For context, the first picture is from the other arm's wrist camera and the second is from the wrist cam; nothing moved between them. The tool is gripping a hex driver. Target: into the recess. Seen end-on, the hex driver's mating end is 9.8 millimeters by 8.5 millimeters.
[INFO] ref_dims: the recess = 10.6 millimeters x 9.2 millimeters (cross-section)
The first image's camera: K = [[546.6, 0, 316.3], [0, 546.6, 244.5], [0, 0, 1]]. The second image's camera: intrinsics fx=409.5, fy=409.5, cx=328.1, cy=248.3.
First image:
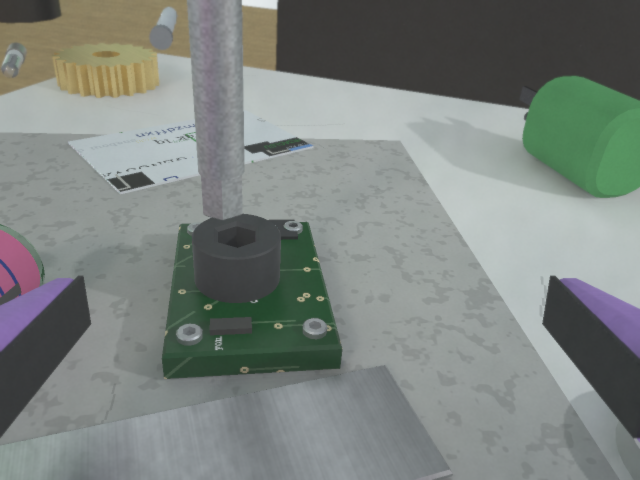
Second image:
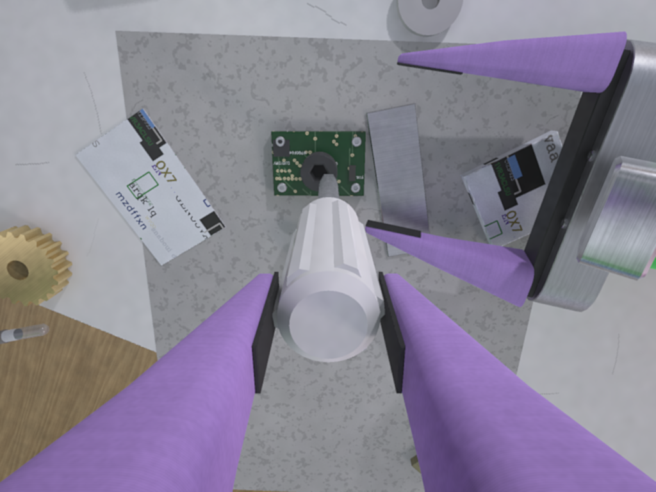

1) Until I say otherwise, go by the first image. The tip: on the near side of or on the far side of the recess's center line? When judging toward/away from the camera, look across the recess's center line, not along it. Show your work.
Tip at (223, 211), recess at (236, 233)
Gap along the axis ≈ 9.5 mm
Pushed straight in, it lands at (224, 246)
Its miss has a component of 12.7 px to the near side
Scale that way ≈ 2.19 px/mm
Offset = 12.7 / 2.19 = 5.8 mm
So: near side
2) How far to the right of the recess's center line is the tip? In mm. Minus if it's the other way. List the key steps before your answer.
Tip at (223, 211), recess at (236, 233)
Gap along the axis ≈ 9.5 mm
Pushed straight in, it lands at (224, 246)
Its miss has a component of 13.0 px left
Scale that way ≈ 4.25 px/mm
Offset = 13.0 / 4.25 = 3.1 mm
So: -3.1
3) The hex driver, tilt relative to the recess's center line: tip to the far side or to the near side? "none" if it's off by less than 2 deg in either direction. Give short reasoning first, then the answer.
If it were straight, the hex driver would be seen about 62° from end-on
It's seen about 61° from end-on
Its tail end leans 62 - 61 = 1° to the near side, so its tip points to the far side
So: none
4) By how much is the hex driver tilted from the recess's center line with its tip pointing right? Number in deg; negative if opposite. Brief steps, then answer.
Tip at (223, 211)
30 mm back along its center line: (217, 76)
If it were straight, that would be at (219, 75)
The difference has a component of 1.4 px left
At about 5.21 px/mm, that's 1.4 / 5.21 = 0.3 mm
Its tail end leans asin(0.3 / 30) = 1° that way, so its tip points right
So: 1
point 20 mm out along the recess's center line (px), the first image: (235, 157)
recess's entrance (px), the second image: (318, 173)
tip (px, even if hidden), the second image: (328, 181)
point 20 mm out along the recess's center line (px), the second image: (317, 179)
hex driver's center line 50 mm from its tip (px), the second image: (328, 203)
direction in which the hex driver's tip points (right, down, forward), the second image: [0.00, -0.35, 0.94]
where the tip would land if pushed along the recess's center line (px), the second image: (328, 178)
